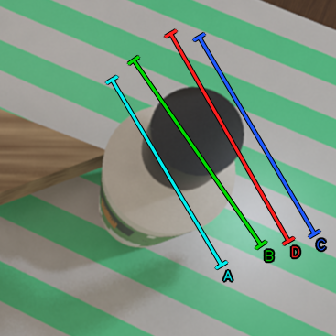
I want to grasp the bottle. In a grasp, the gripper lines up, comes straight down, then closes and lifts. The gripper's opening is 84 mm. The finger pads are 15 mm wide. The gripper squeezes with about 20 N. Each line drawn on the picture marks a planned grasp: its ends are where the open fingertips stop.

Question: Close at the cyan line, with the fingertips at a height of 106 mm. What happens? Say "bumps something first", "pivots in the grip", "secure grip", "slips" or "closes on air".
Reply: secure grip
